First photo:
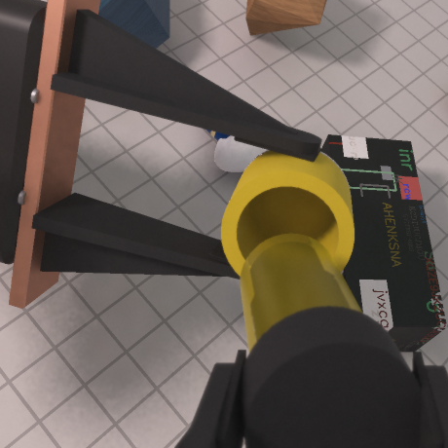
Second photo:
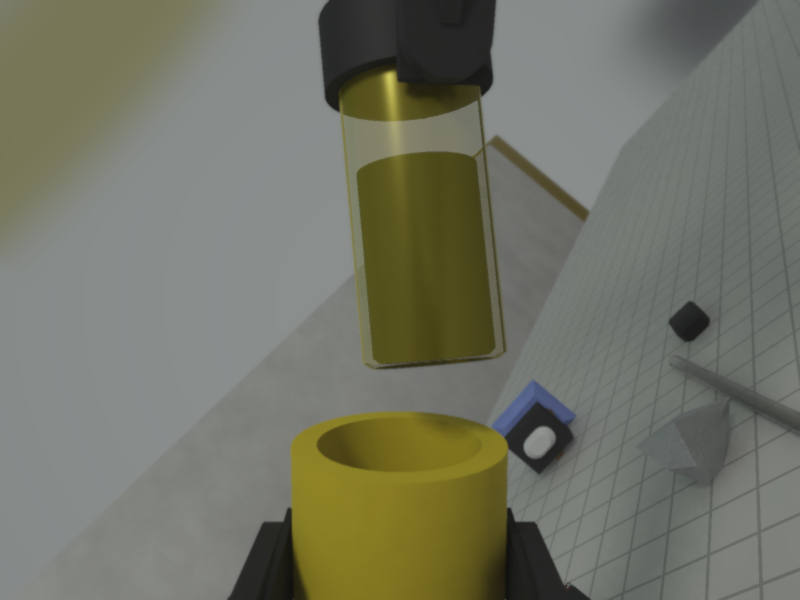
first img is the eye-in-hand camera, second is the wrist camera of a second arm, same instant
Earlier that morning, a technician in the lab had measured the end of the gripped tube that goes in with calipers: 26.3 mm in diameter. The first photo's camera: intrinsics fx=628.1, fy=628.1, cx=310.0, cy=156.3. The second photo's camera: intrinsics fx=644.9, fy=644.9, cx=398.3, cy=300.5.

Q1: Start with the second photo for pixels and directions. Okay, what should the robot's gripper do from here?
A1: Tilt the gripped tube's tail end 6° right and 10° closer to the camera, pivoting on its tip. Shift the gripped tube 6.4 mm left and 2.9 mm closer to the camera. Then push it straight in.
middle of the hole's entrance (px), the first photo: (287, 235)
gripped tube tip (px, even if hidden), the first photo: (288, 278)
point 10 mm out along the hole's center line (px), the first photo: (285, 249)
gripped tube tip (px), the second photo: (435, 363)
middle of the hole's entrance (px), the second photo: (399, 441)
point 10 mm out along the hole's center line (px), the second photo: (399, 386)
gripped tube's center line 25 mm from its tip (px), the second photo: (421, 227)
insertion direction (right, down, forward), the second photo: [0.00, 0.99, 0.11]
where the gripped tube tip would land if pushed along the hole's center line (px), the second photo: (434, 436)
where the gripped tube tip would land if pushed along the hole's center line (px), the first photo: (291, 257)
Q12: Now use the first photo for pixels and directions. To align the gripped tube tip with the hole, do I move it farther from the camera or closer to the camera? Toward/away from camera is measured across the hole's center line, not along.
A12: closer
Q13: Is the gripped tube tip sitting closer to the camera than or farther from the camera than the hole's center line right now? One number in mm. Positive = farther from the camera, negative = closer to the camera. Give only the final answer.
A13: 6.7
